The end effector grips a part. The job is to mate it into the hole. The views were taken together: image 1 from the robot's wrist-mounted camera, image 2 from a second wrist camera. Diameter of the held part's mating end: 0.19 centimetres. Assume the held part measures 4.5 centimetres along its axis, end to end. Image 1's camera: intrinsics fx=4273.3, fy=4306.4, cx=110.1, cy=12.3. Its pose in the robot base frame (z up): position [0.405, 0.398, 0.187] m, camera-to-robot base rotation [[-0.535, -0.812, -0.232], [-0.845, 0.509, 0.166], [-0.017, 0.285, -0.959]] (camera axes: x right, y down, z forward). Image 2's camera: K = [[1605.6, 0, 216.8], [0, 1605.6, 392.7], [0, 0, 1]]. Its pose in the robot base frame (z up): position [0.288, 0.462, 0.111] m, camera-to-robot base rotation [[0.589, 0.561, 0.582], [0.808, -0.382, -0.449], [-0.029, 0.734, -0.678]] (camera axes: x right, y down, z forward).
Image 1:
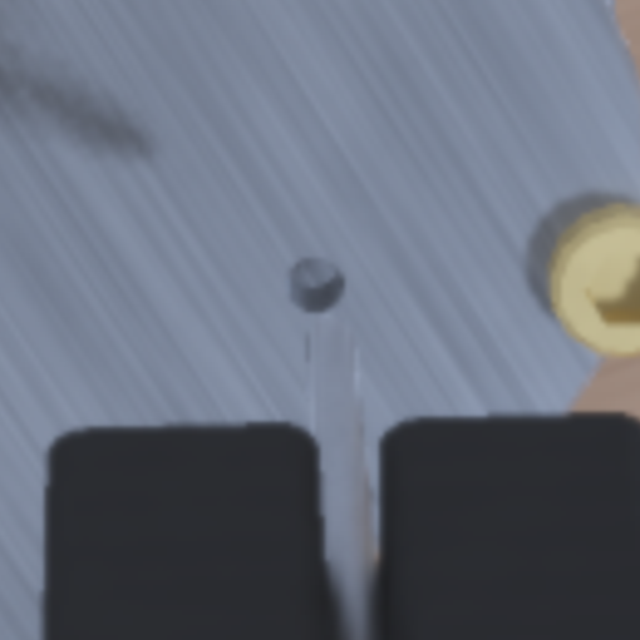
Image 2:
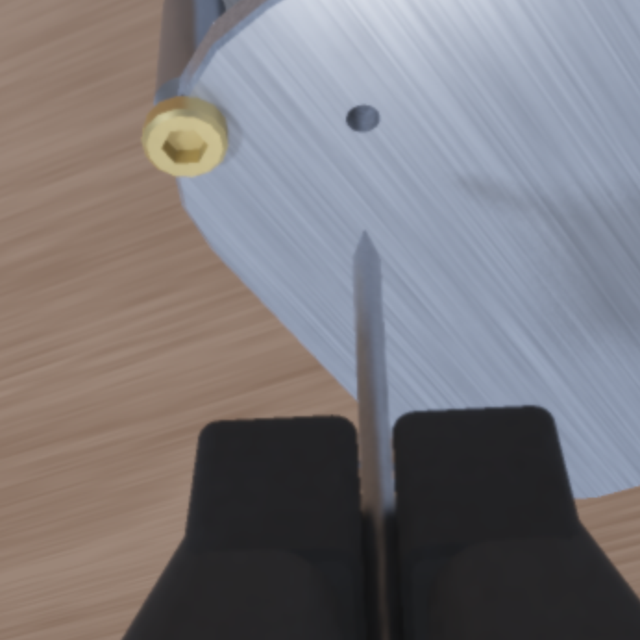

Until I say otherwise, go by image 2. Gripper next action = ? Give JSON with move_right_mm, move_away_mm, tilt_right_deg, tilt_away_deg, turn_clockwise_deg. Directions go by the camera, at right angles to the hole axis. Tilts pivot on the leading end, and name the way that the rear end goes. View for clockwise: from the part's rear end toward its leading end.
{"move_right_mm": 0.3, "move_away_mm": -2.2, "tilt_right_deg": 0, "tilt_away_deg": 0, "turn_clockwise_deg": 0}
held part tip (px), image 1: (327, 315)
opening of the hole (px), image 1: (314, 285)
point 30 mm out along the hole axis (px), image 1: (339, 582)
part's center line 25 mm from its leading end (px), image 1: (351, 577)
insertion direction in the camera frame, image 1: [0.02, -0.28, 0.96]
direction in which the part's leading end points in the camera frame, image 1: [0.02, -0.28, 0.96]
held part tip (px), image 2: (364, 231)
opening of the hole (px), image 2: (363, 118)
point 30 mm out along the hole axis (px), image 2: (379, 432)
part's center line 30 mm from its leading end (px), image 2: (382, 588)
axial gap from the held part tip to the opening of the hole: 1.0 cm
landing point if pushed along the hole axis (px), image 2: (360, 143)
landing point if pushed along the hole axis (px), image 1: (320, 233)
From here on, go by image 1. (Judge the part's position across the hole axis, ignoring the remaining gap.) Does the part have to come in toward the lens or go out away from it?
out
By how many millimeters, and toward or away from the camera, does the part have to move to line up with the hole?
2 mm away from the camera.
